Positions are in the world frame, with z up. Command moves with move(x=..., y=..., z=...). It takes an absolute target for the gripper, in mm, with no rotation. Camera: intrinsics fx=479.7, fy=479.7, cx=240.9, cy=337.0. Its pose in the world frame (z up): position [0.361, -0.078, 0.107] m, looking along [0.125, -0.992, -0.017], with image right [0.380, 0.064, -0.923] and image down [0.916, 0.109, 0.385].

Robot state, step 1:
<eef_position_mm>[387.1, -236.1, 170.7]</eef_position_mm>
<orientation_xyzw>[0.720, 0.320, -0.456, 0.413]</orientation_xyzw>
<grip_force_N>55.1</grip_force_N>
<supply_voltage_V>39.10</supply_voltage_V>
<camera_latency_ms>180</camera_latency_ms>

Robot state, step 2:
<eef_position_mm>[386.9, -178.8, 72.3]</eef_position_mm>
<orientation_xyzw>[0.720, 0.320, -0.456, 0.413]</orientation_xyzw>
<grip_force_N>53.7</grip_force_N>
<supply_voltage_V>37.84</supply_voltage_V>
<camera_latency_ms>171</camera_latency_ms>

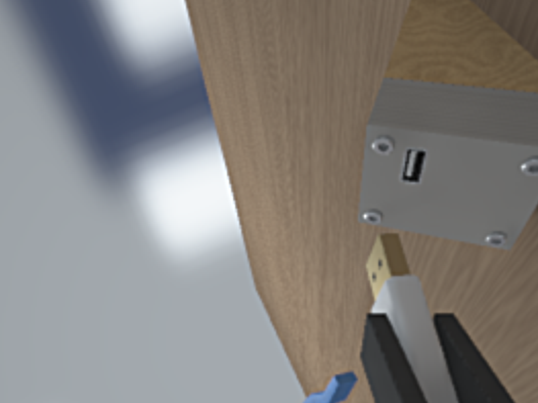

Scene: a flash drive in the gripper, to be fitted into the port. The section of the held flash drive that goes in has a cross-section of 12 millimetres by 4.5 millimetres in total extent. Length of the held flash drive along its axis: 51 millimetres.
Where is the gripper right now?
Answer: [386.9, -178.8, 72.3]
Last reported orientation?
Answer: [0.720, 0.320, -0.456, 0.413]
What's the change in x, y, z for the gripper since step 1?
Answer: [-0.2, 57.3, -98.4]
